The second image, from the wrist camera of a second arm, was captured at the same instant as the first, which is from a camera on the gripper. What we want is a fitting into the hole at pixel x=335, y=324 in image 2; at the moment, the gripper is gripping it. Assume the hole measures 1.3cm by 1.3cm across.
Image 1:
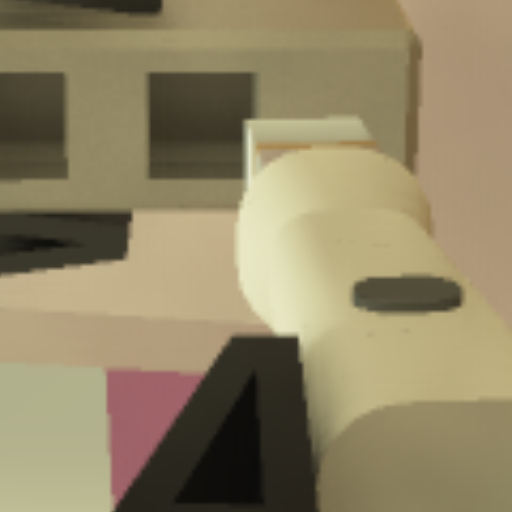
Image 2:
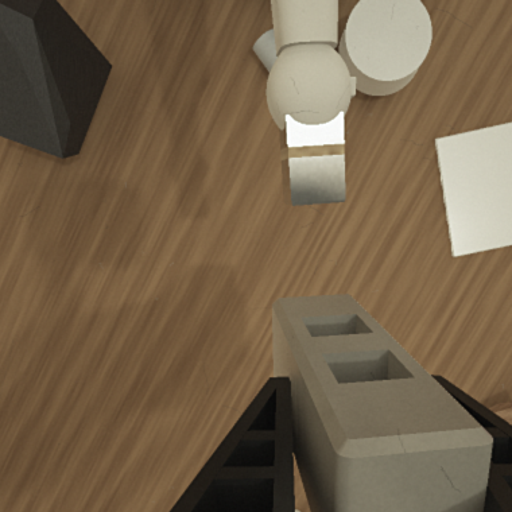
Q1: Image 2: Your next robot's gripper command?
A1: Swing the fitting's rear end 3 degrees right and 3 degrees closer to the camera, pivoting on its tip. Shift the fitting 5.0 mm right and 8.6 mm closer to the camera. Then slide it straight in.
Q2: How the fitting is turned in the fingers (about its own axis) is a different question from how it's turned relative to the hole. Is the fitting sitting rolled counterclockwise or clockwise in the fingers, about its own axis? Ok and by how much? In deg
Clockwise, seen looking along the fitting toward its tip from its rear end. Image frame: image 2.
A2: 0 degrees
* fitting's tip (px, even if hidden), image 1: (300, 172)
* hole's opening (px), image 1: (203, 126)
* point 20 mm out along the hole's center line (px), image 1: (205, 184)
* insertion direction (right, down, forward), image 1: [-0.01, -0.31, 0.95]
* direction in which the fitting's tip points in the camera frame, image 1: [-0.07, -0.28, 0.96]
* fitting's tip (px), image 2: (313, 203)
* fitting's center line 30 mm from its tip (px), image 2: (306, 50)
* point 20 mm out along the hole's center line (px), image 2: (337, 231)
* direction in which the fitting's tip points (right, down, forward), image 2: [0.07, 0.96, 0.27]
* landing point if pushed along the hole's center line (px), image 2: (313, 312)
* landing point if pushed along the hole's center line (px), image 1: (285, 102)
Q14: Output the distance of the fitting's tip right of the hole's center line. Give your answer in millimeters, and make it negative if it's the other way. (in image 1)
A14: 9.8
